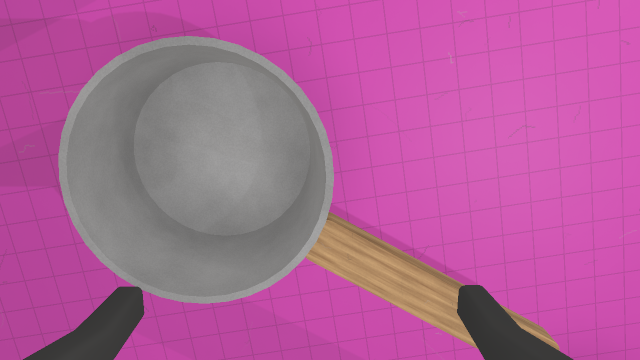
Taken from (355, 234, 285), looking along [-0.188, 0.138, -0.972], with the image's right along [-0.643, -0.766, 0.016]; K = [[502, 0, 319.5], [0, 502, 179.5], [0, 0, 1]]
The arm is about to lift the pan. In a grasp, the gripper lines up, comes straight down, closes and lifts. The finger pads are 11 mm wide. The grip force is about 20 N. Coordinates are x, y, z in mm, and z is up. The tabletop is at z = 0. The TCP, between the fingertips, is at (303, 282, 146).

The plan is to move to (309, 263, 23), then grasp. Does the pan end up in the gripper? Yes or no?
Yes
